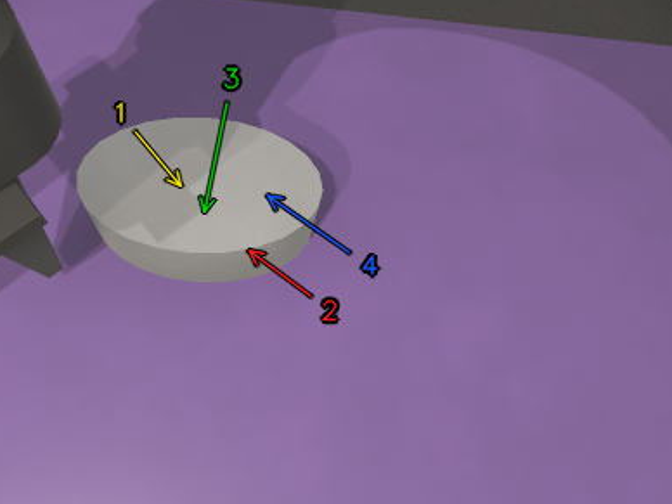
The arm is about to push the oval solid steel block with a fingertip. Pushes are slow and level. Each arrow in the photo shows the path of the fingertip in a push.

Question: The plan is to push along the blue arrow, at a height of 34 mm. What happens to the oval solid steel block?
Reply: It slides, and turns counterclockwise by about 10° (seen from above).

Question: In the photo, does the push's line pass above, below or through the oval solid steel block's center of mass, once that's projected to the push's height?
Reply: Above it

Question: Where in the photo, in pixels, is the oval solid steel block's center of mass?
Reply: (201, 201)

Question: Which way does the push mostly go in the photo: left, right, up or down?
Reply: left

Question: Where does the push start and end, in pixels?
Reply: From (349, 252) to (268, 196)
